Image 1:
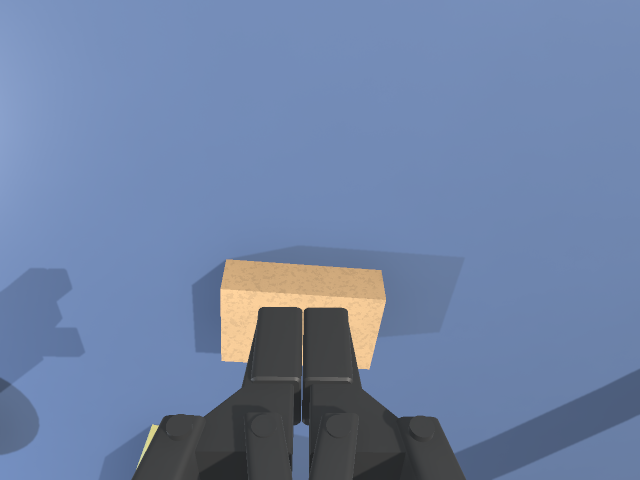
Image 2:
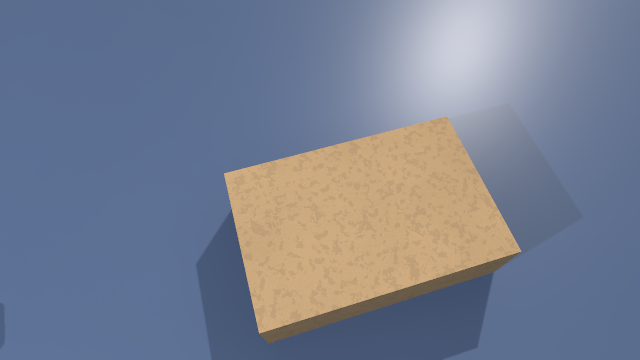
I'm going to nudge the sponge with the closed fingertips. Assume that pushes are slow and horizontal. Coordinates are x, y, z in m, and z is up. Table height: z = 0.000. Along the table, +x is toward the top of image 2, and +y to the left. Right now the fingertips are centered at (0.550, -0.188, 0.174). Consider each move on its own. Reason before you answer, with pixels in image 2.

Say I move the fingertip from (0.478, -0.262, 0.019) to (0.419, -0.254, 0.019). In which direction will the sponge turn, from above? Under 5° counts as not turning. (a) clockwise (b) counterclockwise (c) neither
Center of mass: (362, 224)
Path: (396, 77) to (388, 184)
Looking along the push, its line passes 0.009 m left of the center of mass.
Pushing on the left turns it clockwise.
Answer: a

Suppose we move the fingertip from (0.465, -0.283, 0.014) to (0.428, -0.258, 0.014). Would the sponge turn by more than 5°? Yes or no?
Center of mass: (362, 224)
Path: (439, 104) to (395, 171)
The line of the push goes through the center of mass.
The fingertip meets that side 50° from head-on, so it slides along it, and the force ends up left of the center of mass.
That turns it clockwise.
Answer: Yes

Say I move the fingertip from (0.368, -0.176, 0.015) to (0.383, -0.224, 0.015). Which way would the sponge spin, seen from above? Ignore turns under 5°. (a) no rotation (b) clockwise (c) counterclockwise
Center of mass: (362, 224)
Path: (190, 307) to (318, 269)
Looking along the push, its line passes 0.014 m right of the center of mass.
Pushing on the right turns it counterclockwise.
Answer: c

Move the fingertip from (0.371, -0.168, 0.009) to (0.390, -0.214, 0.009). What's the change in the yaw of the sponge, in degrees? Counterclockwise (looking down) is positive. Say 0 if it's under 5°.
Center of mass: (362, 224)
Path: (175, 303) to (295, 255)
The line of the push goes through the center of mass.
That leaves almost no lever to turn it.
Answer: 0

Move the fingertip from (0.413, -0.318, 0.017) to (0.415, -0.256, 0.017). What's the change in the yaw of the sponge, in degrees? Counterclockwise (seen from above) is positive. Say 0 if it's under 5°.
Center of mass: (362, 224)
Path: (541, 197) to (394, 194)
Looking along the push, its line passes 0.013 m right of the center of mass.
Pushing on the right turns it counterclockwise.
Answer: 8

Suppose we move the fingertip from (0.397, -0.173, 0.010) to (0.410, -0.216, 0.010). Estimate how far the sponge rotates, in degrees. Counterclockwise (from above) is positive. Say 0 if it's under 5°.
Center of mass: (362, 224)
Path: (196, 239) to (300, 211)
Looking along the push, its line passes 0.015 m left of the center of mass.
Pushing on the left turns it clockwise.
Answer: -8
